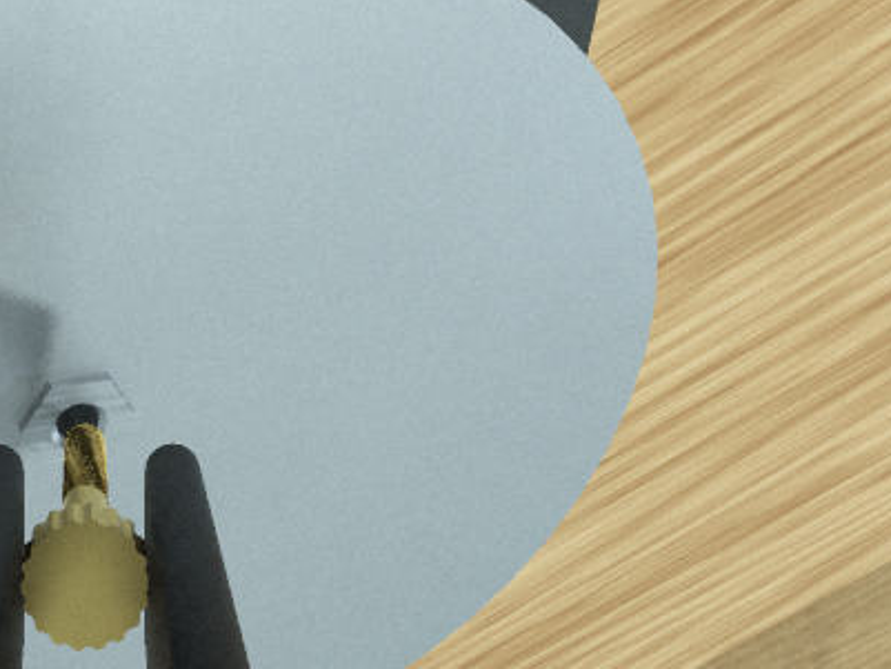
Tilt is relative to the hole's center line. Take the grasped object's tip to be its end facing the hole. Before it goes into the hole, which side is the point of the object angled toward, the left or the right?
It's angled toward the right.
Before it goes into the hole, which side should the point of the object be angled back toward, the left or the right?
It should be angled back toward the left.
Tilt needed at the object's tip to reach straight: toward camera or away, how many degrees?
Toward, 27°
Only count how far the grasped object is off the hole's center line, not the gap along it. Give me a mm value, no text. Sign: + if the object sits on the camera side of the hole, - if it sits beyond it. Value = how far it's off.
-1
